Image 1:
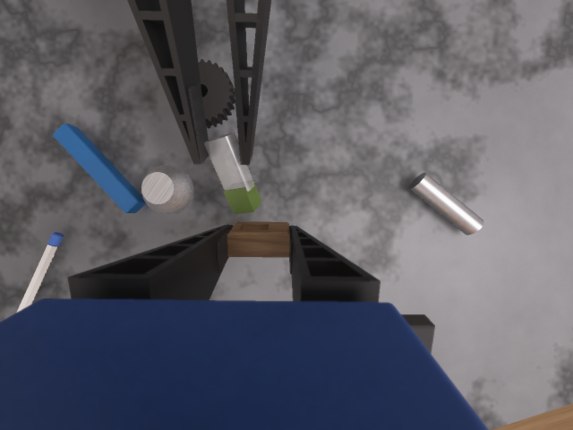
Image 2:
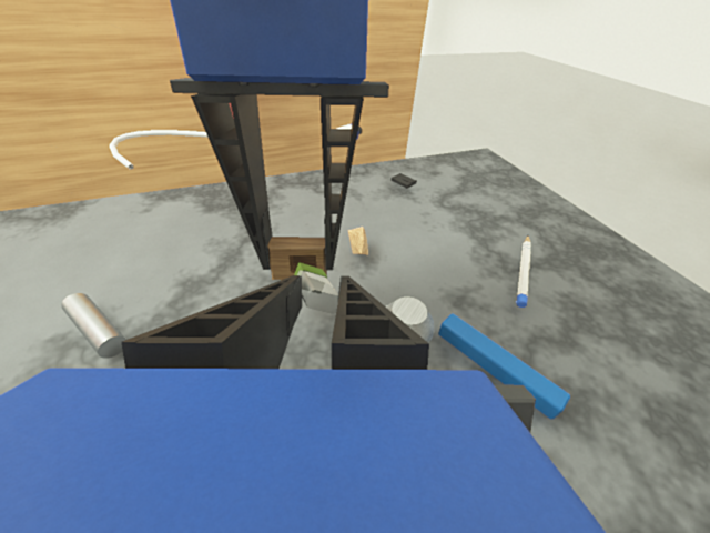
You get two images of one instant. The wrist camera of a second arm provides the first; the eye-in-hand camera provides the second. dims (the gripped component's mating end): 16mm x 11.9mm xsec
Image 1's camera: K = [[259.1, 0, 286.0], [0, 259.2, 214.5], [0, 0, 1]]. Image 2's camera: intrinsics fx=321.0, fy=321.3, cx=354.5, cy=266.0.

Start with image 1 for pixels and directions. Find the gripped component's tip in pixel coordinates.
(248, 209)
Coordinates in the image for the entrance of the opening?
(254, 226)
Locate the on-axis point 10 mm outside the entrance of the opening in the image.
(254, 211)
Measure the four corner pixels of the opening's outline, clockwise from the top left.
(242, 223), (269, 223), (267, 230), (239, 229)
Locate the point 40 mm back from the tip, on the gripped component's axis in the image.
(223, 149)
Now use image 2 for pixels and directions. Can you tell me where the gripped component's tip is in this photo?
(306, 273)
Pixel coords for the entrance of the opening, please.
(303, 264)
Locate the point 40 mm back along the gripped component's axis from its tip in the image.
(320, 296)
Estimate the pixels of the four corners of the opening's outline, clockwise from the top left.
(288, 255), (316, 255), (317, 273), (290, 273)
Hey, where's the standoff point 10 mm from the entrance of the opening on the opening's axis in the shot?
(301, 272)
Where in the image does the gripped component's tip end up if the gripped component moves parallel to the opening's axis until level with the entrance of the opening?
(308, 264)
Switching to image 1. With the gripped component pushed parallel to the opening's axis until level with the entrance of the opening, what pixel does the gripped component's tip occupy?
(248, 226)
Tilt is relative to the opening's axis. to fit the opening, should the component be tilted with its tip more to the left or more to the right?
left
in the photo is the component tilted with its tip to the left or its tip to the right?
right
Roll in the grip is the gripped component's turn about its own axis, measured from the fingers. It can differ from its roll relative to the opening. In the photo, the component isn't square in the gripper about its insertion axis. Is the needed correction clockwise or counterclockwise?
Counterclockwise
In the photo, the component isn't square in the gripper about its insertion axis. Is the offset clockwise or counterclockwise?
Clockwise
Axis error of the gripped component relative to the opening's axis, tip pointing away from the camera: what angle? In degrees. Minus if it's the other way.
10
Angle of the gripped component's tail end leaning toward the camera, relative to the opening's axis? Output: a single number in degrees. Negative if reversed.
10
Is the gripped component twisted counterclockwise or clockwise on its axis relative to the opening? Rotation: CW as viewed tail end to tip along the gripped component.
clockwise
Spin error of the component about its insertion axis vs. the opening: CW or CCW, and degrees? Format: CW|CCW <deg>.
CW 24
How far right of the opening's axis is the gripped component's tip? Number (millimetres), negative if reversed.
-3.9
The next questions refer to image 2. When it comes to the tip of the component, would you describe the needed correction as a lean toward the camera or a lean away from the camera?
Toward
